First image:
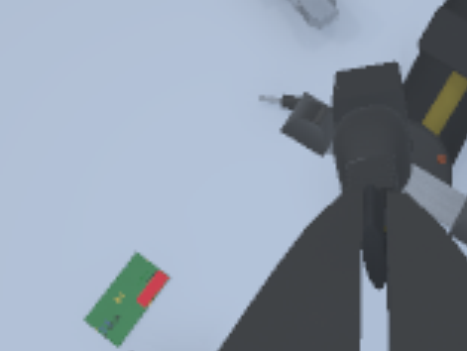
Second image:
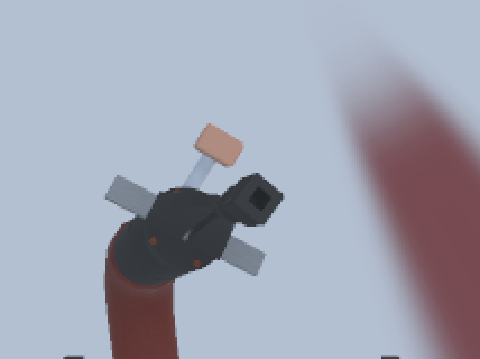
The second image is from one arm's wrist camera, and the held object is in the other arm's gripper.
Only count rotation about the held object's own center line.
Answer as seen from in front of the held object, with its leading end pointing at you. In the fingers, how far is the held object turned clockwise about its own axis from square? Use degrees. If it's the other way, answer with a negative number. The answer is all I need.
11
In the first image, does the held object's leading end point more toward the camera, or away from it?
away
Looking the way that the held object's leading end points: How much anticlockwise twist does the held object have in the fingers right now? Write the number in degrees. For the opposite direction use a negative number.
11
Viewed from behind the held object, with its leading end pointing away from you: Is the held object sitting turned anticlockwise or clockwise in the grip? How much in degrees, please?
anticlockwise, 11 degrees
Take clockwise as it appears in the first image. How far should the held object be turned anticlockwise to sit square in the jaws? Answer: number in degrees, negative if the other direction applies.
-11
